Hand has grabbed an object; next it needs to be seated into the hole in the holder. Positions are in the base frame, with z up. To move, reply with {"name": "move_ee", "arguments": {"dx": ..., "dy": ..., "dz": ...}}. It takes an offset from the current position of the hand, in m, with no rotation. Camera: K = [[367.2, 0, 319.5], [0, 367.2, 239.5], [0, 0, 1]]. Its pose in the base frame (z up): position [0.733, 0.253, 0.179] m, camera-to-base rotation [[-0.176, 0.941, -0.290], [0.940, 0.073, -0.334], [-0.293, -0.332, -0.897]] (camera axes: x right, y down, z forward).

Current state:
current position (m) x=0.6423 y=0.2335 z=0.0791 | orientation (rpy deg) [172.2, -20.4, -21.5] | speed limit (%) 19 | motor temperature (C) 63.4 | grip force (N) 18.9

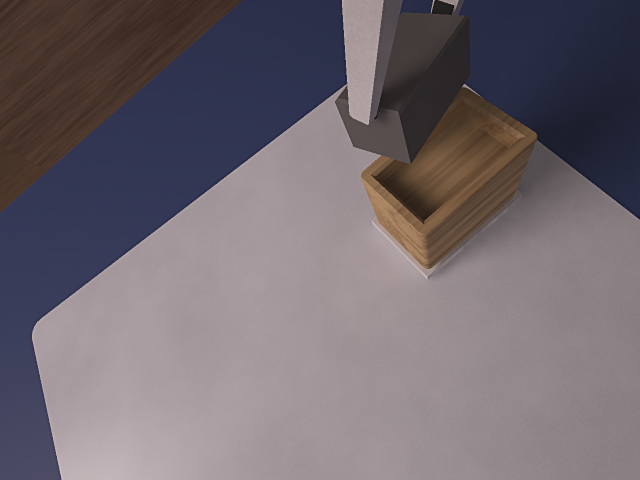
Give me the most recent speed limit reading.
19%

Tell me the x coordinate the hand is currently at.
0.6423 m

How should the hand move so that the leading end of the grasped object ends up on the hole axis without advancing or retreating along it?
{"name": "move_ee", "arguments": {"dx": 0.0104, "dy": 0.0123, "dz": 0.0000}}
